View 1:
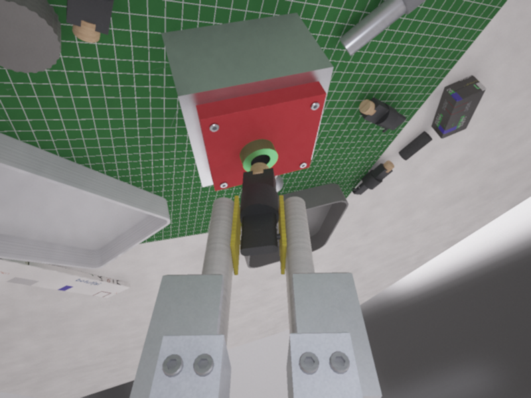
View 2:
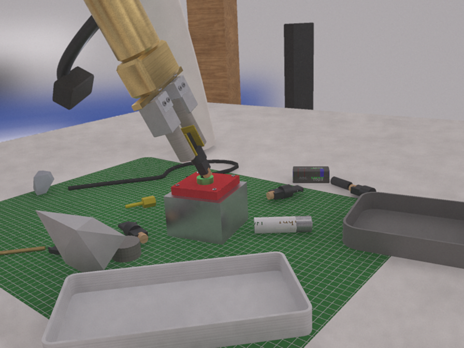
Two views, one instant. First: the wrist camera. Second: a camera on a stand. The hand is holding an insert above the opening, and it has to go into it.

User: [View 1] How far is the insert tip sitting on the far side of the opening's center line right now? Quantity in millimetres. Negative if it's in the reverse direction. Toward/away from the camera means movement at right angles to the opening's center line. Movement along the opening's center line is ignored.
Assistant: +4
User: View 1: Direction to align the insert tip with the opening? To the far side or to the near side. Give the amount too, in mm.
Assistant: Near side, 4 mm
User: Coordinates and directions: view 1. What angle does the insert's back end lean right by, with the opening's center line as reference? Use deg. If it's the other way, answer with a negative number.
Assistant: -13
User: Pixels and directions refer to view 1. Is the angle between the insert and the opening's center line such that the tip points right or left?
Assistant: Right
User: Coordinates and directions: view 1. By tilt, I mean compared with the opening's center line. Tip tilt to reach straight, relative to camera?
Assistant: 20° toward the camera.
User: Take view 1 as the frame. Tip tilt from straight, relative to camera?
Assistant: 20° away from the camera.
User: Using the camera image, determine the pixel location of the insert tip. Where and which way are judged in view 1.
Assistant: [259, 169]
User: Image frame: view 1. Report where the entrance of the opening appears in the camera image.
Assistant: [260, 161]
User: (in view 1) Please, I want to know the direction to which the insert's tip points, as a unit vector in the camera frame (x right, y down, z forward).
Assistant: [-0.02, -0.68, 0.73]
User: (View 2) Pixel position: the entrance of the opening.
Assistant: [205, 176]
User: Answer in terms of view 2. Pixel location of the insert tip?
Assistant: [207, 175]
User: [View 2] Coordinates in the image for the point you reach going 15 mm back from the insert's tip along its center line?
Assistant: [202, 164]
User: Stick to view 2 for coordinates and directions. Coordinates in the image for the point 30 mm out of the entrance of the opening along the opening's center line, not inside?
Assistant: [203, 151]
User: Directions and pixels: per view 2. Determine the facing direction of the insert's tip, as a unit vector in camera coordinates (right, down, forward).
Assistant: [0.41, 0.81, 0.42]
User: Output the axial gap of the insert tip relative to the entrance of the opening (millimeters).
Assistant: 2 mm
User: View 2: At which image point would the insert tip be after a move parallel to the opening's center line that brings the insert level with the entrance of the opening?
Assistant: [208, 177]
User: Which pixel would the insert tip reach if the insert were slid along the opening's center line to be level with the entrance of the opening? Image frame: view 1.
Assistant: [258, 166]
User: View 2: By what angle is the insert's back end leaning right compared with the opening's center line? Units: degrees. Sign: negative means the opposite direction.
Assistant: -22
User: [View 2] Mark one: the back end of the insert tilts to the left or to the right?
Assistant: left
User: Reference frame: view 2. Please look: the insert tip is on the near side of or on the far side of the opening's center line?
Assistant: Near side
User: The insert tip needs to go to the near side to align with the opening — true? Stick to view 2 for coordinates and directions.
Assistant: No
